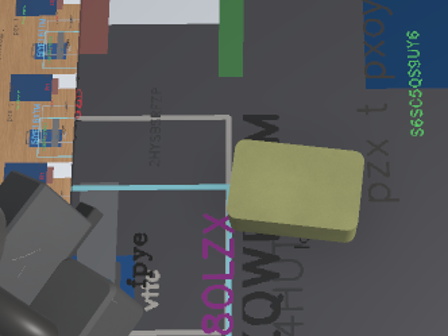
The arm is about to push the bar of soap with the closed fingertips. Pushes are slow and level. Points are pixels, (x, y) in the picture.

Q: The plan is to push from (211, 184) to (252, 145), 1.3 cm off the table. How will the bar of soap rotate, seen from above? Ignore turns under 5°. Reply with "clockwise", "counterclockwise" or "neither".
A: clockwise
